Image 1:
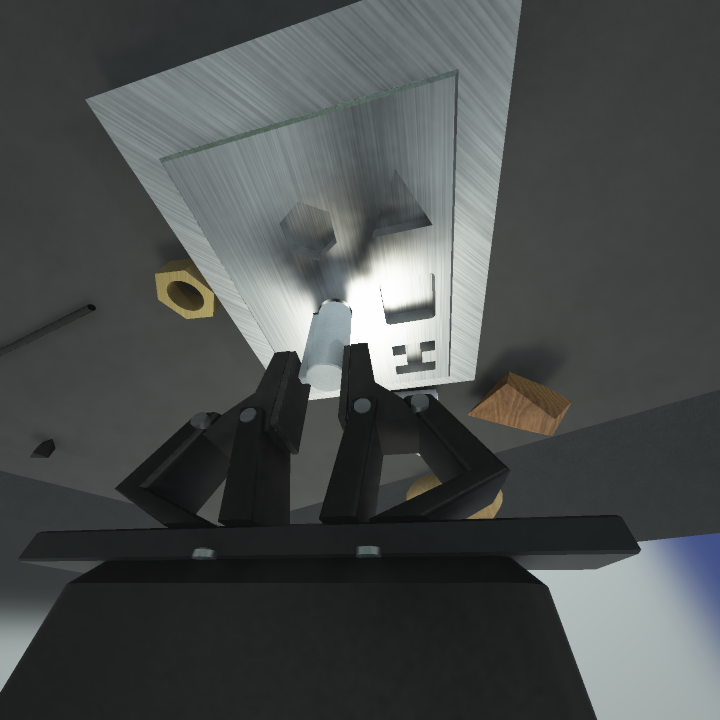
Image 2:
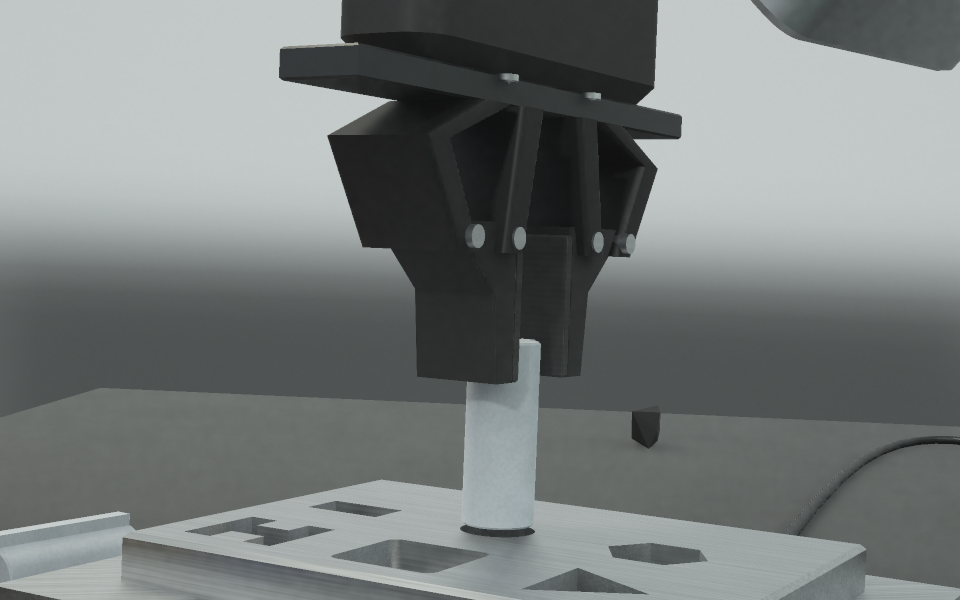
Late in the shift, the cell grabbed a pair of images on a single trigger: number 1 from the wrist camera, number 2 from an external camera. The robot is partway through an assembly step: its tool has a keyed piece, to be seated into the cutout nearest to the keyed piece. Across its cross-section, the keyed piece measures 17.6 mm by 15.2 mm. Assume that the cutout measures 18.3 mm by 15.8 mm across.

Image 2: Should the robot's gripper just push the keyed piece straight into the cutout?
No. Turn the keyed piece 3 deg counterclockwise, as seen from its rear end. Then guide it straight in.
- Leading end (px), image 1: (335,315)
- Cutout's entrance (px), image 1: (335,313)
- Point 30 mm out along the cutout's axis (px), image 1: (329,359)
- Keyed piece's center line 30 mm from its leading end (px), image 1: (329,361)
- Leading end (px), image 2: (497,523)
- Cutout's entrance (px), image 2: (497,529)
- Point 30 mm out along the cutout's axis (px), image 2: (503,387)
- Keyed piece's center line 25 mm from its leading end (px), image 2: (502,405)
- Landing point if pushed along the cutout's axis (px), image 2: (497,529)
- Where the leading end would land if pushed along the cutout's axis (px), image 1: (335,313)
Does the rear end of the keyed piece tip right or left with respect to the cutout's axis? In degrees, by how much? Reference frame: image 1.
0 deg
